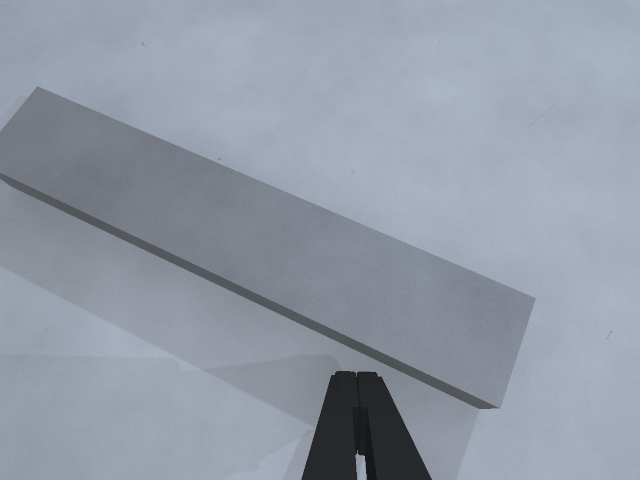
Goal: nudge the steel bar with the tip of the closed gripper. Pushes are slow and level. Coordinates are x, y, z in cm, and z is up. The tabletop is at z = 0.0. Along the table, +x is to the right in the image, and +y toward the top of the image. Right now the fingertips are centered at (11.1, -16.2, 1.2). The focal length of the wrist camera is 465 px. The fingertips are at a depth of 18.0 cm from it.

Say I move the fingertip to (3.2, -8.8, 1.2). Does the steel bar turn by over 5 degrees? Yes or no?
No

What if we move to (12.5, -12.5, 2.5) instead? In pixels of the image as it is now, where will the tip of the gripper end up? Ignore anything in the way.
(390, 292)

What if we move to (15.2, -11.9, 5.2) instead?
(479, 255)

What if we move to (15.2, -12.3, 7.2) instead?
(502, 245)
